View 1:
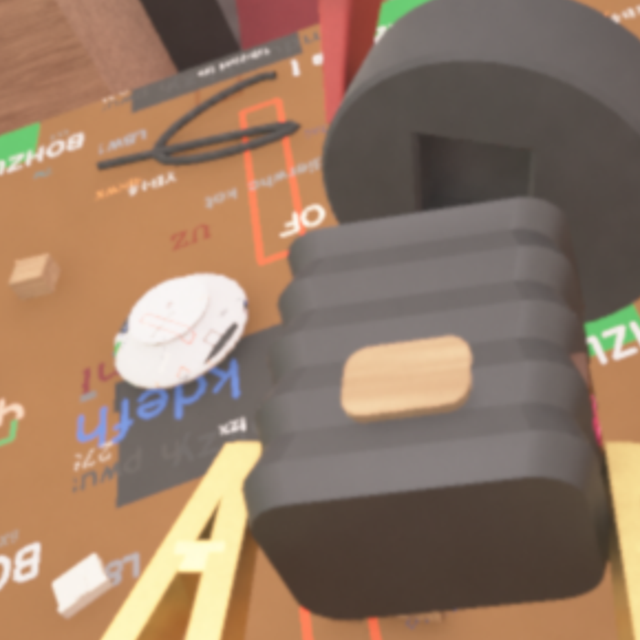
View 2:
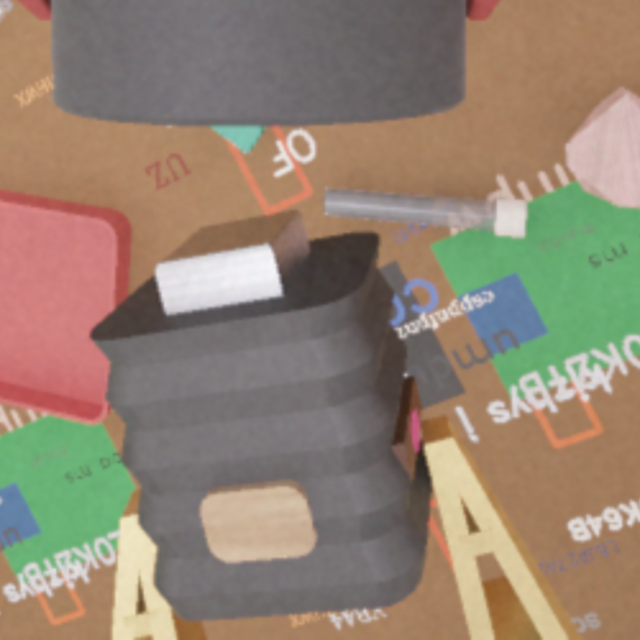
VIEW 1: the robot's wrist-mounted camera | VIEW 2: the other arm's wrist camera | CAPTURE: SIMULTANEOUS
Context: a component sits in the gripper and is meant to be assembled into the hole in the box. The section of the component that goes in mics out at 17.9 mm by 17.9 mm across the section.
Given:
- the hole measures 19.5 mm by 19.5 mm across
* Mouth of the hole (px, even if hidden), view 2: [237, 102]
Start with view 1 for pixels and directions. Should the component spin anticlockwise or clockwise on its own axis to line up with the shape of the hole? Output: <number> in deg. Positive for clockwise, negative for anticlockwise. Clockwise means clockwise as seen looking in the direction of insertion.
11
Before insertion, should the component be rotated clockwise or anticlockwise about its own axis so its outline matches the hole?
Clockwise
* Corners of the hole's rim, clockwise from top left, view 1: [416, 137], [529, 153], [525, 237], [421, 220]
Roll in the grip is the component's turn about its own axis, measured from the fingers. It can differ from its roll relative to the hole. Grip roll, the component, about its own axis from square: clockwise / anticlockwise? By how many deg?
Anticlockwise, 12°
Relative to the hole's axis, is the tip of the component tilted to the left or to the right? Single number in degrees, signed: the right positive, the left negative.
-13
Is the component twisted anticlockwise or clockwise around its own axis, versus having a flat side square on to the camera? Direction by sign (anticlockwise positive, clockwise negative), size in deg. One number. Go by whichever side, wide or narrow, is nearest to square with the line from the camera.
14
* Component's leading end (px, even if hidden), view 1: [440, 251]
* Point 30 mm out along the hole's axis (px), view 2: [238, 289]
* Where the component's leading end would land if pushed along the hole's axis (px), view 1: [469, 170]
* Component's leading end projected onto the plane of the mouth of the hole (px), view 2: [230, 105]
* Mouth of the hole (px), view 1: [472, 188]
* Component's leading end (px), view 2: [231, 235]
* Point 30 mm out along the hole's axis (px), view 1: [427, 317]
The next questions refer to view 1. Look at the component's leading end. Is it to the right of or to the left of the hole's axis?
Left
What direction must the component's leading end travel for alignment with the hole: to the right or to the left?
Right
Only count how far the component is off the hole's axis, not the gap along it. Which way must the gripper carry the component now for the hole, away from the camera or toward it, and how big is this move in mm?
Away from the camera, 3.9 mm.
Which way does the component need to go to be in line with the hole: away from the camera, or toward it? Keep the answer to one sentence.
It needs to go away from the camera.
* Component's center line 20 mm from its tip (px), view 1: [437, 353]
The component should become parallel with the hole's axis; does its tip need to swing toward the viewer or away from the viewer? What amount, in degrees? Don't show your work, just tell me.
Toward, 4°
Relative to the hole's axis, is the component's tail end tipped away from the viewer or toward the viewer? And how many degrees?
Toward, 4°
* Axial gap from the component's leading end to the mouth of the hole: 20.0 mm
